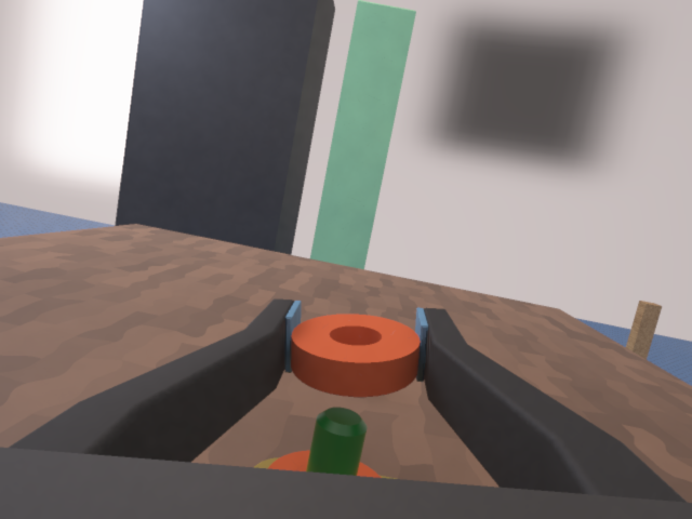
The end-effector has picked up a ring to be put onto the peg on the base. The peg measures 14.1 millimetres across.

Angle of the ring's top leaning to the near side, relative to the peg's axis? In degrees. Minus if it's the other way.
5.7

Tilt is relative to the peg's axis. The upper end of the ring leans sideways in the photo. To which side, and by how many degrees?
Left, 8.2°

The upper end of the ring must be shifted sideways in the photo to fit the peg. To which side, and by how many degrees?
Right, 8.2°

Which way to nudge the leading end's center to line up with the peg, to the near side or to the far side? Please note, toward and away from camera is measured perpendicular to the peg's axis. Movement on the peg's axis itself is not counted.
Near side

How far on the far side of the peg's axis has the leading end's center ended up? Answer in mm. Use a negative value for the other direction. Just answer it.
9.6

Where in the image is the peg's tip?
[343, 415]

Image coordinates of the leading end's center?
[354, 366]

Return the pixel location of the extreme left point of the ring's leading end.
[292, 361]

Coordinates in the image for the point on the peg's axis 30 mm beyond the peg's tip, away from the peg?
[364, 310]

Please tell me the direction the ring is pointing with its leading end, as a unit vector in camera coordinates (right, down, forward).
[-0.04, 0.97, 0.23]

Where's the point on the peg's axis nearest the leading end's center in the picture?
[350, 378]

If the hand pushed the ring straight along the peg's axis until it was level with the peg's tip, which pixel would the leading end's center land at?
[346, 401]
